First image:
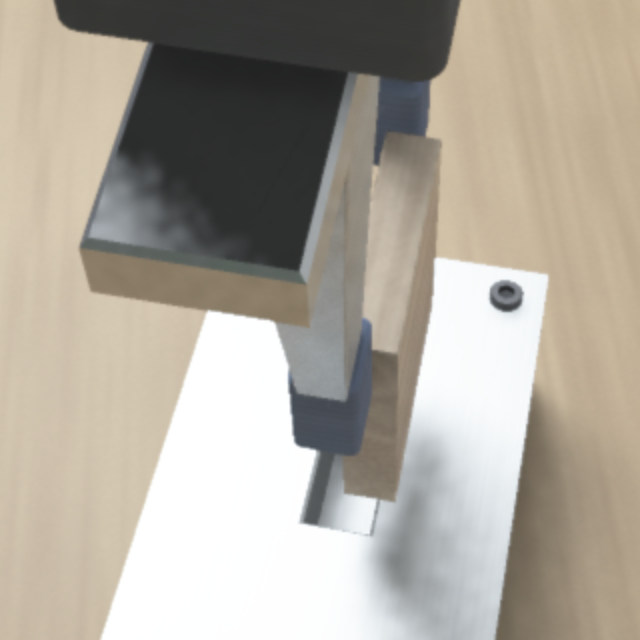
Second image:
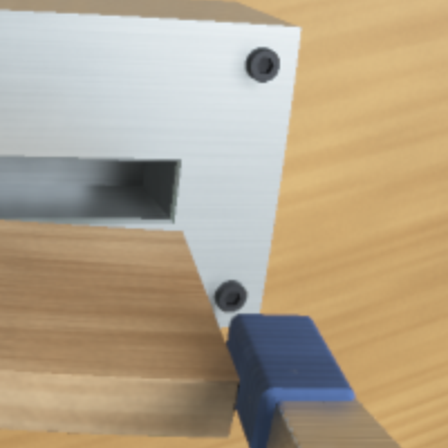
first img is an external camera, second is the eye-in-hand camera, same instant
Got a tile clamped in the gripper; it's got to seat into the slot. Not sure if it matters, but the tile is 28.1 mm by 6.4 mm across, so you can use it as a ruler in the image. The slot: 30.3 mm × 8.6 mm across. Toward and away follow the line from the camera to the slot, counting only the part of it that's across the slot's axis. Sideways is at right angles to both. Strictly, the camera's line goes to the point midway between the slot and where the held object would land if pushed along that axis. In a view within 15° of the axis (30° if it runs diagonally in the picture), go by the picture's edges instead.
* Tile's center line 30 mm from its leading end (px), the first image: [391, 277]
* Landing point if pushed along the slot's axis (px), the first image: [388, 442]
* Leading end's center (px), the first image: [390, 397]
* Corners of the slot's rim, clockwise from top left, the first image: [348, 334], [409, 344], [369, 532], [302, 521]
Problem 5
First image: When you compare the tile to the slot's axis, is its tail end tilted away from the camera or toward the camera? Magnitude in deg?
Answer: Toward, 9°
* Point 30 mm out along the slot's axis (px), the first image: [361, 285]
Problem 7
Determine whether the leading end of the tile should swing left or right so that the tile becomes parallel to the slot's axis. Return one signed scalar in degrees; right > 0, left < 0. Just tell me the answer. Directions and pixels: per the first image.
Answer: -1
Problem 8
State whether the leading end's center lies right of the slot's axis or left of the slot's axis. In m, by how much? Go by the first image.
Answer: Right, 0.0040 m
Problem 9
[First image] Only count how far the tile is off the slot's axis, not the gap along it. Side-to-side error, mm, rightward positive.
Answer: 4.0 mm
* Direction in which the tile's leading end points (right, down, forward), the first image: [0.00, 0.57, 0.82]
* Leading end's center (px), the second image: [72, 247]
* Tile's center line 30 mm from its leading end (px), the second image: [82, 361]
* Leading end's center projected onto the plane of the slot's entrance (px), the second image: [57, 219]
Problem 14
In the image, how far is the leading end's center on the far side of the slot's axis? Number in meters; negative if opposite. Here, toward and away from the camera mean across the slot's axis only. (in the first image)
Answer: -0.0020
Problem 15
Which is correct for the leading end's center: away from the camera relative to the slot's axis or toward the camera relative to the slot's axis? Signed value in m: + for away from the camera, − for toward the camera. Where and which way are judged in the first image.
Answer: -0.0020
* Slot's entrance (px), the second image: [69, 190]
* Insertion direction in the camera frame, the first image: [-0.02, 0.70, 0.72]
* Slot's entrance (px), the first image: [358, 428]
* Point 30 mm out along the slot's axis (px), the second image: [123, 279]
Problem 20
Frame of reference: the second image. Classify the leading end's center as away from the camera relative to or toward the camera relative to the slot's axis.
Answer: Away
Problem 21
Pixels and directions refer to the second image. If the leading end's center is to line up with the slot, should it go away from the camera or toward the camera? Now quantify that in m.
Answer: Toward, 0.0029 m
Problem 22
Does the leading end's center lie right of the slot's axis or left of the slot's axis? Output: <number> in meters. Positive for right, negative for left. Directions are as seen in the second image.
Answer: -0.0034
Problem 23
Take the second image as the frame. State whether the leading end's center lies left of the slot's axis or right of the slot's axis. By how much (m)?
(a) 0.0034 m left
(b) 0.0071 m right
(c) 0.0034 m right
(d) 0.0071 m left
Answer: a
